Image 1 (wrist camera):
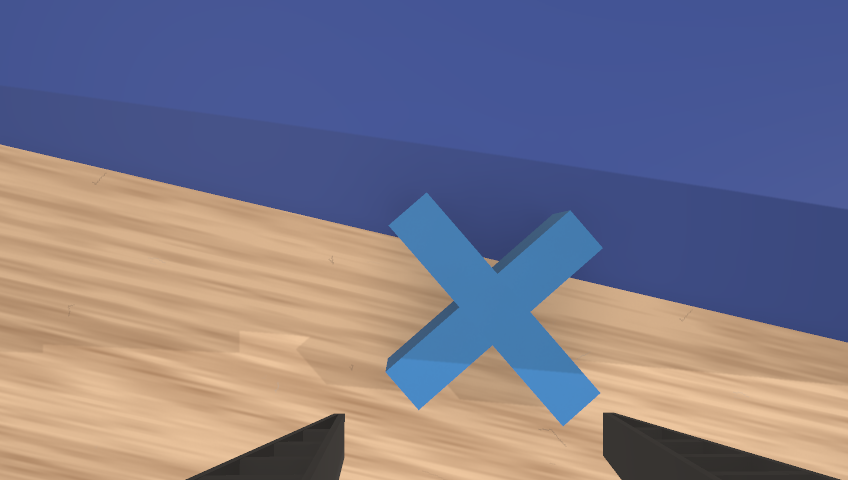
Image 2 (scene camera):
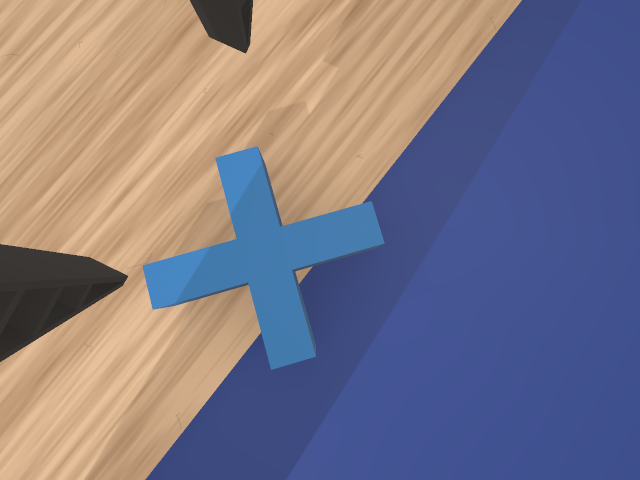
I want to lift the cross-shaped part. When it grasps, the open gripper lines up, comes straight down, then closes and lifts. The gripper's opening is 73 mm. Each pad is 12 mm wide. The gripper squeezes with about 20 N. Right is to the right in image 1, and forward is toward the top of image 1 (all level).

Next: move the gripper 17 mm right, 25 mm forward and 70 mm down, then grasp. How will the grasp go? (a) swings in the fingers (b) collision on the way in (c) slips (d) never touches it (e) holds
e

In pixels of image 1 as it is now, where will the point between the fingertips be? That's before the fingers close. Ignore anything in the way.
(494, 313)
